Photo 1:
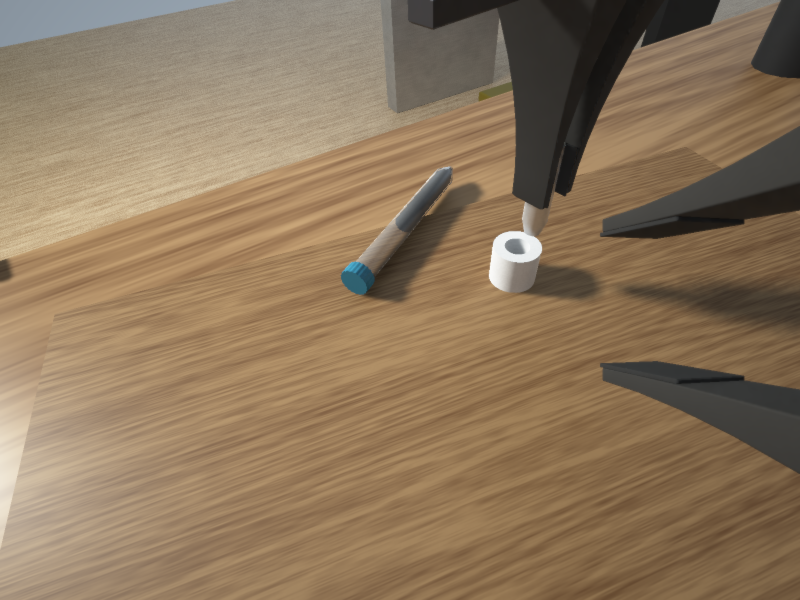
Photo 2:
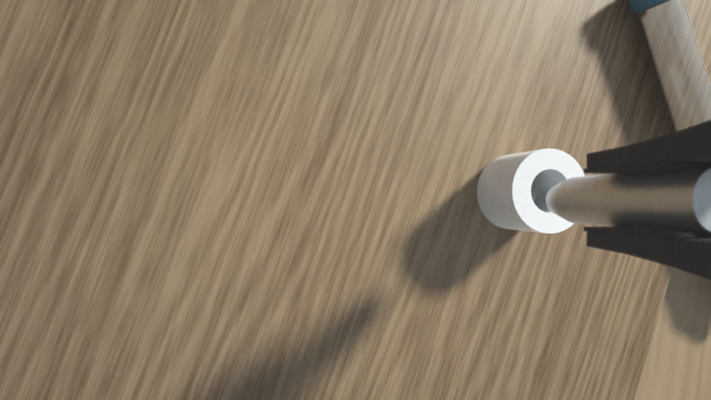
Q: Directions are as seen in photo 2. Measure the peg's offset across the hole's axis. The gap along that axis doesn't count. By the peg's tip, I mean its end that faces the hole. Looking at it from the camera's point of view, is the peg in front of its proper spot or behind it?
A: front
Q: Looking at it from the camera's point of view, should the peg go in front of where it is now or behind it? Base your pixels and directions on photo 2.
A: behind
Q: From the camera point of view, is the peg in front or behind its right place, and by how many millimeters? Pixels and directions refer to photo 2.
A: In front, 4.5 mm
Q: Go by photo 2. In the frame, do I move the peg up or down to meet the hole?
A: up
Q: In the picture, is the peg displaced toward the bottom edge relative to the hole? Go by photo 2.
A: Yes
